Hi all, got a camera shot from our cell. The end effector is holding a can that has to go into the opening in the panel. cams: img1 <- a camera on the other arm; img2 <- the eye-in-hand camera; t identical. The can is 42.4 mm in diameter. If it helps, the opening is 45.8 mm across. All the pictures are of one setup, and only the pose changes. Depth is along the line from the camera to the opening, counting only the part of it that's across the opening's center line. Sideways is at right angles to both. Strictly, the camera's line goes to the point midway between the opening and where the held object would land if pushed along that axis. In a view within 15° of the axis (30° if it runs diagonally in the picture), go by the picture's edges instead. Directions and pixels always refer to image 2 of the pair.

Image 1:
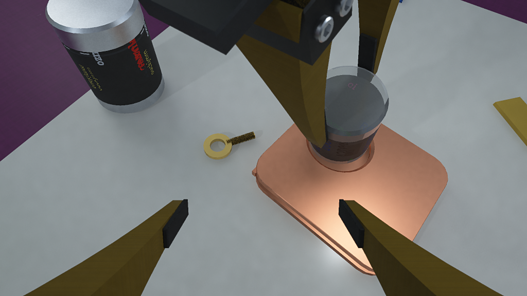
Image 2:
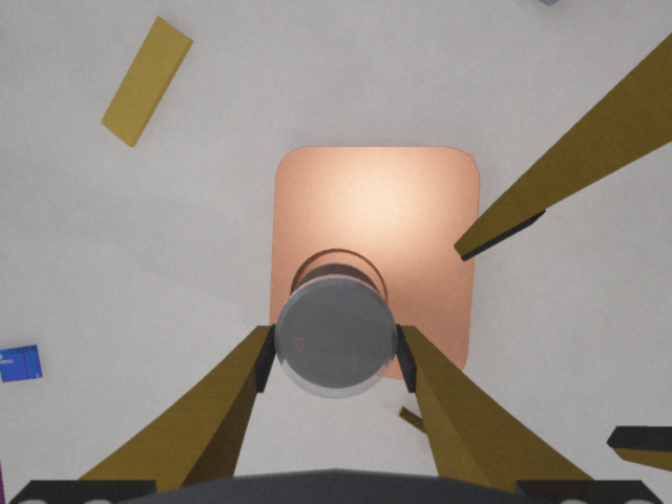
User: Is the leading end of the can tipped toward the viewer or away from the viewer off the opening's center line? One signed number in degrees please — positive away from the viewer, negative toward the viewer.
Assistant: 14
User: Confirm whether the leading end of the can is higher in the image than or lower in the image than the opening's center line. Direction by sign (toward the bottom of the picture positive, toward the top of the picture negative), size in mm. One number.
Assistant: 3
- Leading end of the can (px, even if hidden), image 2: [335, 306]
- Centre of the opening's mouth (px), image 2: [337, 299]
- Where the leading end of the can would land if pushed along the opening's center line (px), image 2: [339, 304]
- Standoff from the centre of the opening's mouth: 6 mm

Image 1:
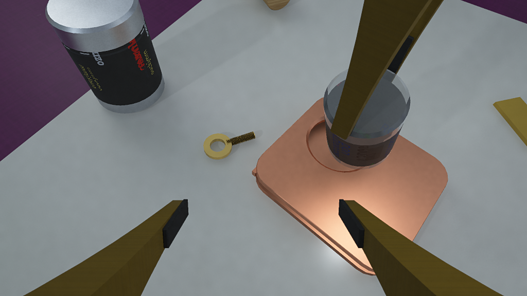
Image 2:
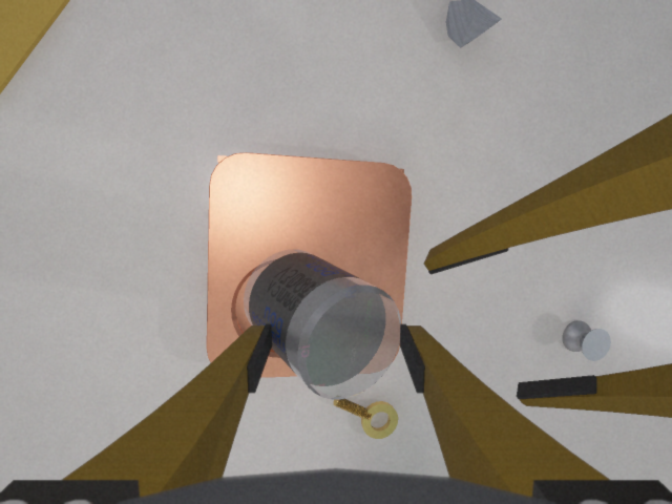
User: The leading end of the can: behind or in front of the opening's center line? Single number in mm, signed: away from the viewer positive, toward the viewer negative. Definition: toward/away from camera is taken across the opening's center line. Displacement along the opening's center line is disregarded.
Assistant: -10
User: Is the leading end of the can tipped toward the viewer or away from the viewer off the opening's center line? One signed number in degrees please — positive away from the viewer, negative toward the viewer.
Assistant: -12
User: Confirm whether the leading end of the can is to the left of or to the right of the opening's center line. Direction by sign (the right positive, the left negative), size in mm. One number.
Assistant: 4
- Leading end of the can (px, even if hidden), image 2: [287, 293]
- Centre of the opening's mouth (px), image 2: [283, 309]
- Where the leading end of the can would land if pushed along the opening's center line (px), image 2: [284, 287]
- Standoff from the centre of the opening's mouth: 14 mm

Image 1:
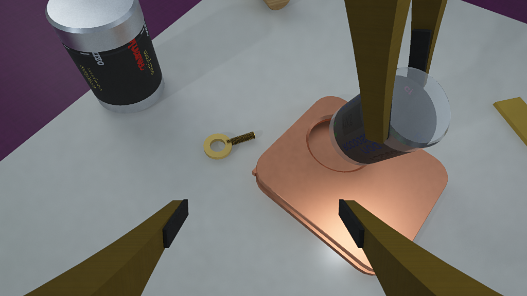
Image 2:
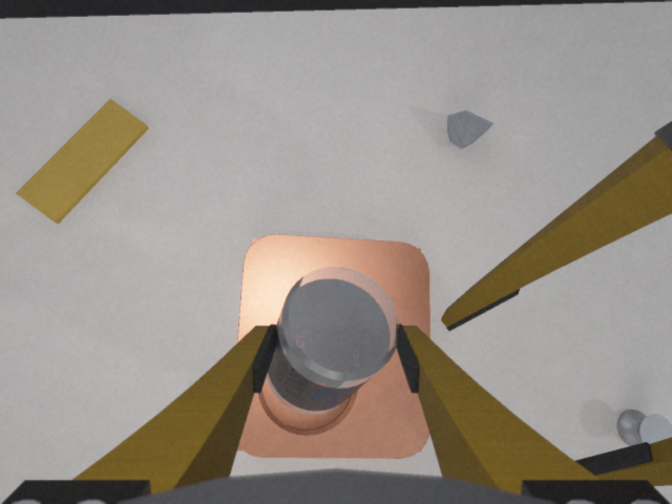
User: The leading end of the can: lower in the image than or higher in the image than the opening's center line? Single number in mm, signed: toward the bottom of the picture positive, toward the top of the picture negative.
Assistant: -8
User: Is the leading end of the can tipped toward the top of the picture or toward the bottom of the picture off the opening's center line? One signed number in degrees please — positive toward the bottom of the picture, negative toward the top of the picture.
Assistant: 19
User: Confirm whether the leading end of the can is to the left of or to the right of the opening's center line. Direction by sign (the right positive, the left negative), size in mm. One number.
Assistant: 0
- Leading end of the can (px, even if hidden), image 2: [311, 366]
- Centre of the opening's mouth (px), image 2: [308, 381]
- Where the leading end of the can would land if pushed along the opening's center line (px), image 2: [309, 364]
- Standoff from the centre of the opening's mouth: 17 mm
